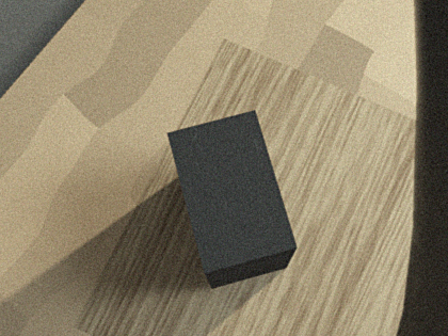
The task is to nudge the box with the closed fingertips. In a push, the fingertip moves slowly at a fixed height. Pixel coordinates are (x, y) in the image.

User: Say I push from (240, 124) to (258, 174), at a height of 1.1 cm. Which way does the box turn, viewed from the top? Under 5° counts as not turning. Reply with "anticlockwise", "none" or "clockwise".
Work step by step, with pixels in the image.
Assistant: In the image, it goes mostly down.
The center of mass is at (231, 206). Projected to the push's height, it's at (232, 217).
The push's line passes right of the center of mass.
Pushing down, right of the center of mass, turns it clockwise.
Answer: clockwise
